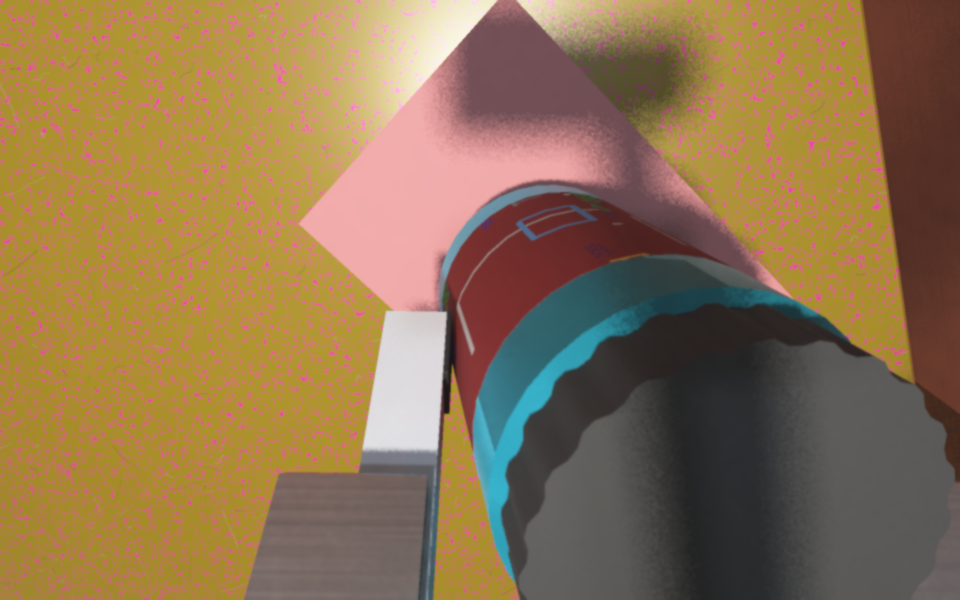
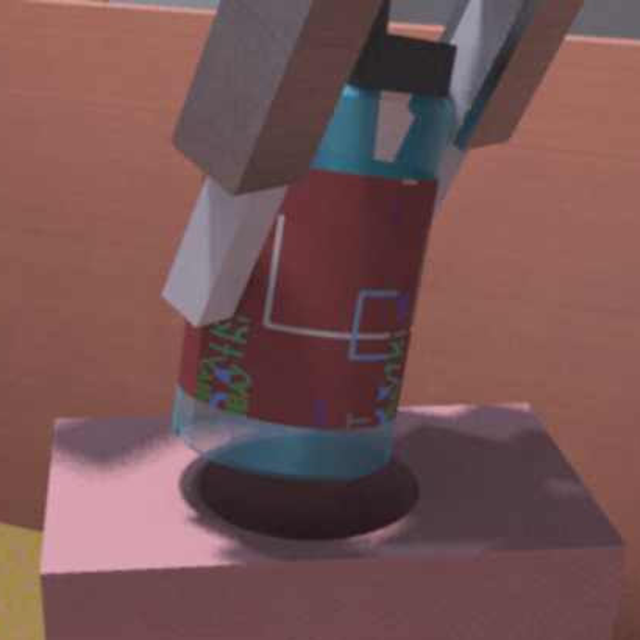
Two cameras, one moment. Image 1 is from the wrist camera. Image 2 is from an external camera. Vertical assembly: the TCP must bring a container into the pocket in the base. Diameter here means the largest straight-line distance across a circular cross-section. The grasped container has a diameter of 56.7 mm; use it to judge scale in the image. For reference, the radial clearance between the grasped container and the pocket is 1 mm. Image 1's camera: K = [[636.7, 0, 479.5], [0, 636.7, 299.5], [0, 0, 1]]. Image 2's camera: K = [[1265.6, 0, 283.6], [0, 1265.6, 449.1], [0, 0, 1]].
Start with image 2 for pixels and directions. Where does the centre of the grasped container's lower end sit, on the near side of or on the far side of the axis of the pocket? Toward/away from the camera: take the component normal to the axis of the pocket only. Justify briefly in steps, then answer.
Image 2: leading end at [280, 444], pocket at [308, 484]
Image 1: leading end at [542, 289], pocket at [559, 294]
Let g be the gap along the axis, d the offset away from image 2's camera, and s the offset to the right in image 2
s ≈ -7.7 mm
In image 2 it looks 9.9 mm out along the axis: 0.88 g + 0.47 d + 0.01 s = 9.9
In image 1 it looks -4.4 mm across the axis (right is positive): 0.9 d + 0.43 s = -4.4
Solving: g = 12.0 mm, d = -1.2 mm
Answer: near side
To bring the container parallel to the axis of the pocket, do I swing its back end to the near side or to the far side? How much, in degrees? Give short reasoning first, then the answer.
If it were straight, the container would be seen about 64° from end-on
It's seen about 73° from end-on
Its back end leans 73 - 64 = 9° to the far side, so its leading end points to the near side
Answer: near side, 9°
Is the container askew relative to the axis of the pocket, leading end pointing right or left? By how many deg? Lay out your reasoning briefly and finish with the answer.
Leading end at [280, 444]
50 mm back along its center line: [309, 254]
If it were straight, that would be at [283, 259]
The difference has a component of 25.5 px right
At about 4.08 px/mm, that's 25.5 / 4.08 = 6.2 mm
Its back end leans asin(6.2 / 50) = 7° that way, so its leading end points left
Answer: left, 7°
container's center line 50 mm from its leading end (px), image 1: [600, 364]
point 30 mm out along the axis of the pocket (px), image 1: [566, 331]
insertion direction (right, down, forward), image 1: [0.06, -0.31, 0.95]
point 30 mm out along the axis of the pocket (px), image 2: [311, 379]
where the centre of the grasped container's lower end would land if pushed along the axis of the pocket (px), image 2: [279, 485]
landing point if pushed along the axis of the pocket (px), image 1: [540, 276]
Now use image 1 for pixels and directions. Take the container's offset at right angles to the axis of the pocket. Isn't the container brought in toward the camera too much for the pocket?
Yes
